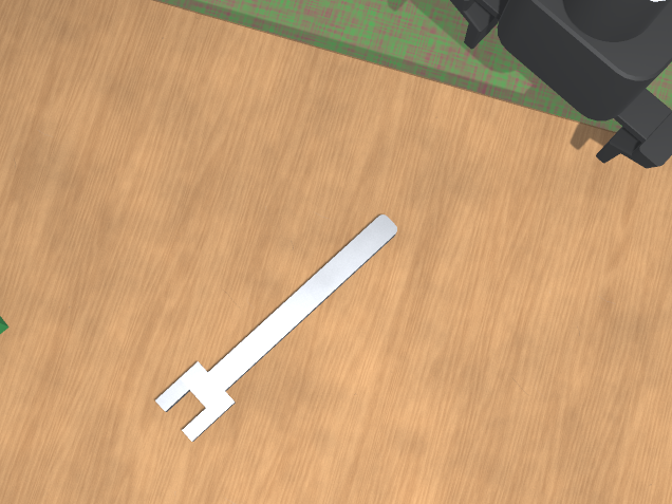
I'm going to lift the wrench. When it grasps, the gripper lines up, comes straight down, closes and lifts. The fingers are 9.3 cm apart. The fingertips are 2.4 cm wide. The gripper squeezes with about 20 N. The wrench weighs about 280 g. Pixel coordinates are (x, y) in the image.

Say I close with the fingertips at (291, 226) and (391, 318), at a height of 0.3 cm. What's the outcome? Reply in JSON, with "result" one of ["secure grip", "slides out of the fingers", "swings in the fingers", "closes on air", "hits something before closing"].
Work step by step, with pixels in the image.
Way in: clear.
The fingers overlap it by 0.7 cm from their tips.
Width at the pads: 1.7 cm
Once gripped, the pads press on it head-on.
Weight: about 280 g
Center of mass: (274, 329), 6.0 cm horizontally from the middle of where it's gripped
The pads can hold that.
Answer: {"result": "secure grip"}
